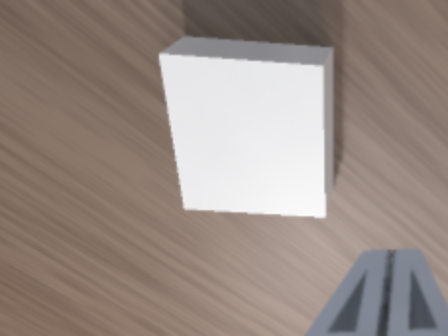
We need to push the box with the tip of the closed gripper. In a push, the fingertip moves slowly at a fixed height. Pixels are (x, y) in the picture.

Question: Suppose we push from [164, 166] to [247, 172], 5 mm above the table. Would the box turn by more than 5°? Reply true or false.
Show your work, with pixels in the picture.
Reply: In the picture, it goes mostly right.
The center of mass is at [257, 129]. Projected to the push's height, it's at [262, 121].
The push's line passes below the center of mass.
Pushing right, below the center of mass, turns it counterclockwise.
Answer: true
